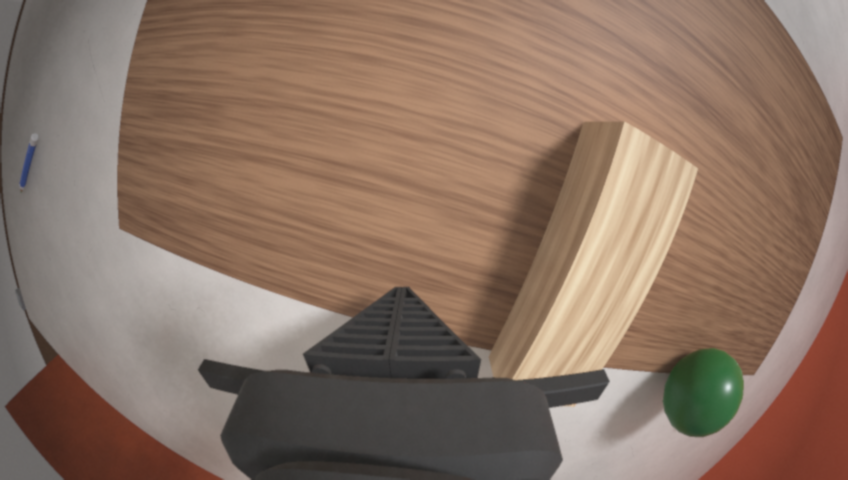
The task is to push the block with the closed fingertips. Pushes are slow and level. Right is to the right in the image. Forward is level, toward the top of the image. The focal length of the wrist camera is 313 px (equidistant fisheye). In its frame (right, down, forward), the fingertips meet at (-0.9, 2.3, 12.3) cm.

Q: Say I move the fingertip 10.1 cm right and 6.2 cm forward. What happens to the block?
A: It slides, and turns clockwise by about 25° (seen from above).
